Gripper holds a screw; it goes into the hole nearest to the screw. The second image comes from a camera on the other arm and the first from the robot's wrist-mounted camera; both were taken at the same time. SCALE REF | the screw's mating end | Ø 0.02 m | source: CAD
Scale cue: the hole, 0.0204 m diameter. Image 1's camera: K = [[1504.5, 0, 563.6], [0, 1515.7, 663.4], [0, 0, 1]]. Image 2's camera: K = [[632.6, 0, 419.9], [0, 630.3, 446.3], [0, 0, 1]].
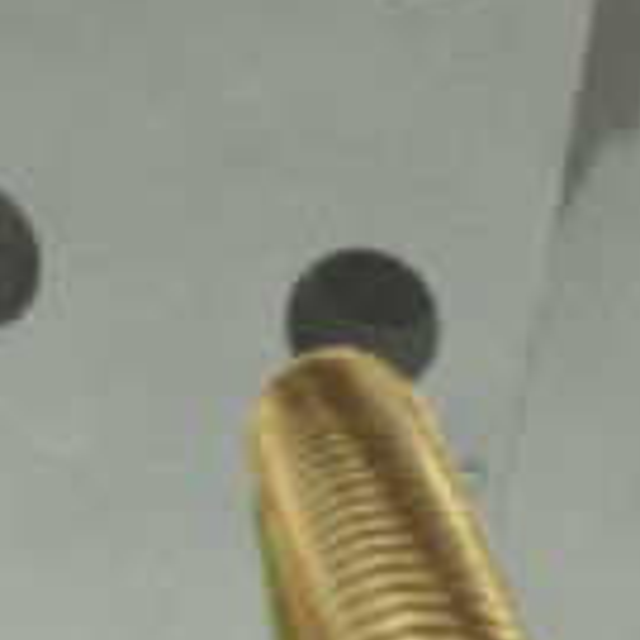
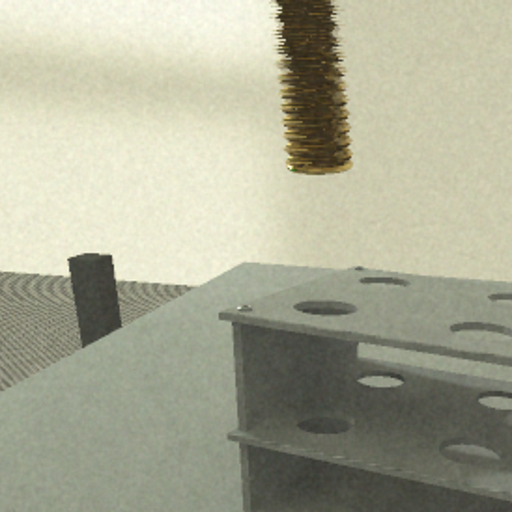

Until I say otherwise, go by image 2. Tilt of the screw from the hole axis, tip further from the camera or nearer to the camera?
further

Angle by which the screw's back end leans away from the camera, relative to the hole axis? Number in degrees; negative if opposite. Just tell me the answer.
-9

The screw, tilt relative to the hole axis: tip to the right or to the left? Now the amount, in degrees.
right, 5 deg

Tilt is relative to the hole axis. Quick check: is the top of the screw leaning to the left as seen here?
Yes.

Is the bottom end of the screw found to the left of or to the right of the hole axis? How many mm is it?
left, 1.8 mm

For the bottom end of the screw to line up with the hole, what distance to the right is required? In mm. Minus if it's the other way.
+1.8
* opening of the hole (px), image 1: [362, 328]
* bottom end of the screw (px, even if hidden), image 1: [337, 434]
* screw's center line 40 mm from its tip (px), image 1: [382, 594]
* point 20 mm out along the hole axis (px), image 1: [350, 367]
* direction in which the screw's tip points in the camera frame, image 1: [-0.23, -0.47, 0.86]
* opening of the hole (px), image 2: [326, 307]
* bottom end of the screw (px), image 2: [320, 168]
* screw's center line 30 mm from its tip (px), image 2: [309, 46]
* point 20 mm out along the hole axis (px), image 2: [326, 242]
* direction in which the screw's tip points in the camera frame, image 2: [0.00, 0.82, 0.57]
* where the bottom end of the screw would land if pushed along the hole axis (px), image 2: [320, 307]
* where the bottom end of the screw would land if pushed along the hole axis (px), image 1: [364, 342]
